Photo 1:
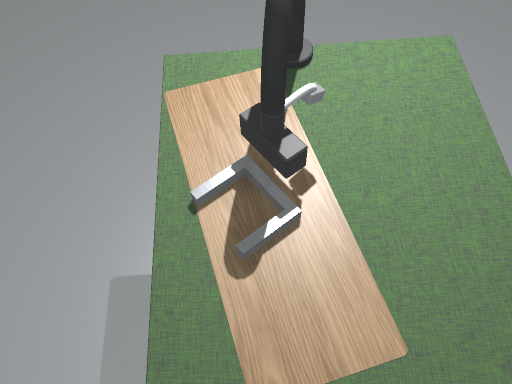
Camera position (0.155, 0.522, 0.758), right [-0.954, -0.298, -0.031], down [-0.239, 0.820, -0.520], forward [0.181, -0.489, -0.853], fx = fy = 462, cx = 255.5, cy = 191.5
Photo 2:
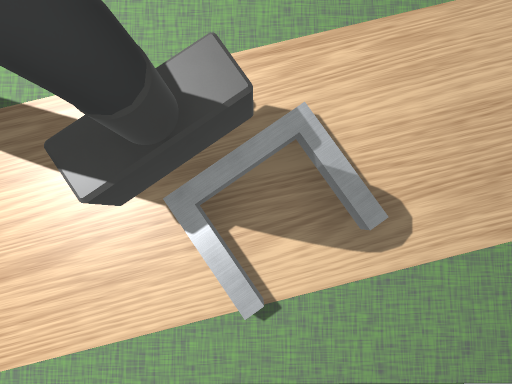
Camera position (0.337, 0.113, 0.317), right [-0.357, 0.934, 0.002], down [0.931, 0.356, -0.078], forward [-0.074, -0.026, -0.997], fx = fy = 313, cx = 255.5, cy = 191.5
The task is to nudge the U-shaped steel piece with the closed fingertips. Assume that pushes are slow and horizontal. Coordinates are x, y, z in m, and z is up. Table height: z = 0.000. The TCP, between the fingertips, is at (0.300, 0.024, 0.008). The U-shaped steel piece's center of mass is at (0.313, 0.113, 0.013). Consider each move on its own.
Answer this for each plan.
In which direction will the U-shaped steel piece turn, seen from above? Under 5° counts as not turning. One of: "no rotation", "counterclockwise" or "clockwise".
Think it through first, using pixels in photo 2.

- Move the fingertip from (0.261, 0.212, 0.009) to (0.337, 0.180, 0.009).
Center of mass: (264, 193)
Path: (376, 179) to (319, 241)
Looking along the push, its line passes 0.071 m left of the center of mass.
Pushing on the left turns it clockwise.
Answer: clockwise

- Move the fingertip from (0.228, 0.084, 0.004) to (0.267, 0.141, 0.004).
Center of mass: (264, 193)
Path: (266, 106) to (305, 161)
Looking along the push, its line passes 0.053 m left of the center of mass.
Pushing on the left turns it clockwise.
Answer: clockwise

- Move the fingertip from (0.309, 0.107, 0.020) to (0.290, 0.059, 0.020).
Center of mass: (264, 193)
Path: (260, 187) to (220, 150)
Looking along the push, its line passes 0.001 m right of the center of mass.
That leaves almost no lever to turn it.
Answer: no rotation

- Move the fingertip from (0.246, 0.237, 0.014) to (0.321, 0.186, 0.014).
Center of mass: (264, 193)
Path: (407, 174) to (332, 228)
Looking along the push, its line passes 0.065 m left of the center of mass.
Pushing on the left turns it clockwise.
Answer: clockwise

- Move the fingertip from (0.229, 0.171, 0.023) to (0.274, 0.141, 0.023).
Center of mass: (264, 193)
Path: (352, 133) to (306, 164)
Looking along the push, its line passes 0.001 m left of the center of mass.
That leaves almost no lever to turn it.
Answer: no rotation
